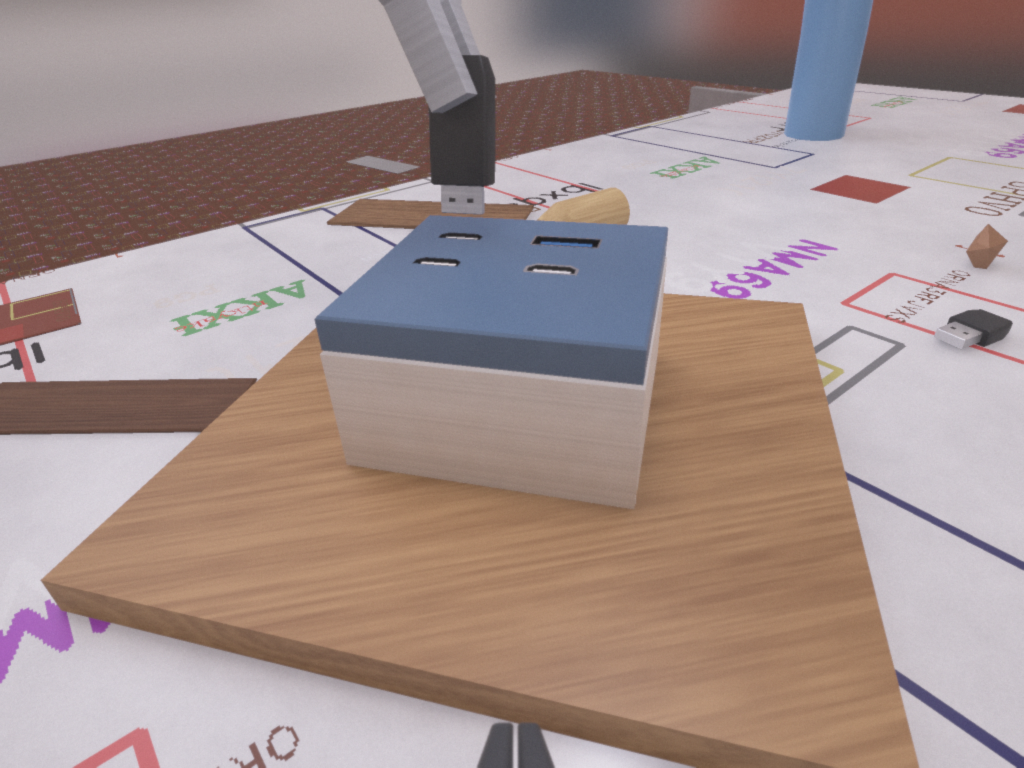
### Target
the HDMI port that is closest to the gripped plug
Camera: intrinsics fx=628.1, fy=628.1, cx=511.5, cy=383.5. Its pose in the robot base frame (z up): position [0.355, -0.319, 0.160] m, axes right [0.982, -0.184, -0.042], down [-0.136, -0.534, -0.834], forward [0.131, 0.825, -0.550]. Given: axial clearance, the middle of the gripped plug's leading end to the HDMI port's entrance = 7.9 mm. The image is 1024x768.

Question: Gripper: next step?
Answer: Tilt the gripped plug's top 4 deg left and 11 deg toward the camera, pivoting on its bottom. Shift the gripped plug 1.5 mm left. Then guide it straight in.
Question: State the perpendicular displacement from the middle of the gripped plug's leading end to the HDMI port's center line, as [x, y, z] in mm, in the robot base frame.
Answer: [-1.5, 0.3, 0.0]
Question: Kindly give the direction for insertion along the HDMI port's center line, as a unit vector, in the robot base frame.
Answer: [0.00, 0.00, -1.00]
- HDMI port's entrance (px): (461, 236)
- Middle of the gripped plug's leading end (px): (463, 212)
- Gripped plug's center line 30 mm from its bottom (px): (462, 114)
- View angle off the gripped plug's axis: 83 deg
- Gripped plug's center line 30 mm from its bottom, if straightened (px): (455, 116)
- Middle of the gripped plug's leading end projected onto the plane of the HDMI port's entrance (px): (465, 235)
